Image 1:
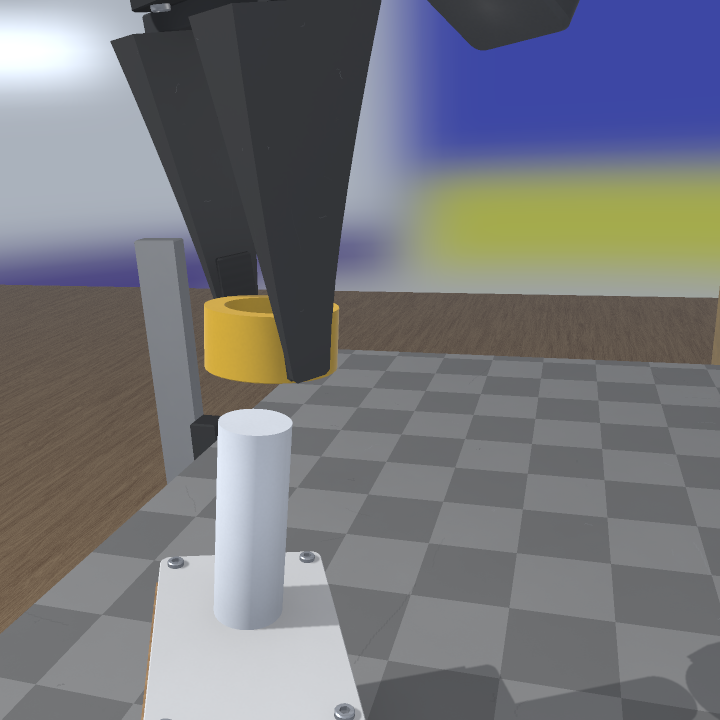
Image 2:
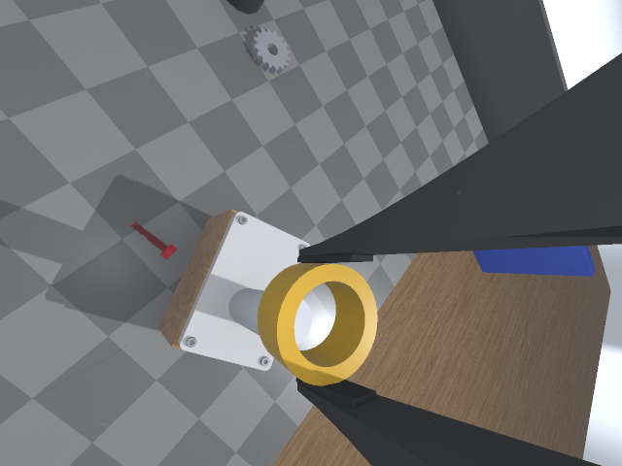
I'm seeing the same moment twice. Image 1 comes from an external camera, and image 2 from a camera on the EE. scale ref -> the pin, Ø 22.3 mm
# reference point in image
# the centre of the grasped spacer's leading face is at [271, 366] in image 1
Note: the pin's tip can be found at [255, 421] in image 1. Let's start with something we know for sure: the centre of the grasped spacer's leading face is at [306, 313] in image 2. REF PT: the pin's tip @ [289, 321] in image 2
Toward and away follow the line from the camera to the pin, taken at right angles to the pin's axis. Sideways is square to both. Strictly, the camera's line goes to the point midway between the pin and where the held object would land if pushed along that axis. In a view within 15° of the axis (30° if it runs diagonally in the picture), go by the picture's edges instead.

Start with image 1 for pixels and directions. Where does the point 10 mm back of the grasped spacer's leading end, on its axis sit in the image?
[271, 332]

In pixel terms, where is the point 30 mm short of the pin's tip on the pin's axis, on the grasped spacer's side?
[259, 325]

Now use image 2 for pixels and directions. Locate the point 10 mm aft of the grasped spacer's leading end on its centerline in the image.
[319, 318]

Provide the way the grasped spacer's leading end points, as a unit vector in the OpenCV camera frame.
[-0.48, 0.06, 0.87]

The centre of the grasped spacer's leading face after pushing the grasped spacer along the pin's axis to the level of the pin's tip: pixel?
[285, 308]

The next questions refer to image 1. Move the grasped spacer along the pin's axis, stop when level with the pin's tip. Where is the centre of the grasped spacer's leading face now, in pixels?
[268, 427]

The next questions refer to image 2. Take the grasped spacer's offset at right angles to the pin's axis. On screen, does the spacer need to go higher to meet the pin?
No

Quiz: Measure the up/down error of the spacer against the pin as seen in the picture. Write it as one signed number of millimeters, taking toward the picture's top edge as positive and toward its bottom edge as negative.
+4.8 mm

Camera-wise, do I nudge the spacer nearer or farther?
farther

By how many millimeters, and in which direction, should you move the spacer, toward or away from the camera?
3.5 mm away from the camera

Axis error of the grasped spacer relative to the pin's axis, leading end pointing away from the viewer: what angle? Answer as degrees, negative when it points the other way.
-1

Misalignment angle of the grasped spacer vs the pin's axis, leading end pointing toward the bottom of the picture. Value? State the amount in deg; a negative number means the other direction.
-3

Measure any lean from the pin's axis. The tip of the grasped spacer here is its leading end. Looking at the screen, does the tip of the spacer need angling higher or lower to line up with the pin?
Lower

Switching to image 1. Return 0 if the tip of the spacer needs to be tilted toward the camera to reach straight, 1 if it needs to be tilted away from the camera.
1

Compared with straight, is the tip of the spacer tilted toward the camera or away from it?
The tip is tilted 3° toward the camera.

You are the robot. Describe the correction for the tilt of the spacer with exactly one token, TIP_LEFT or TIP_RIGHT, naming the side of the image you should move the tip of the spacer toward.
TIP_LEFT
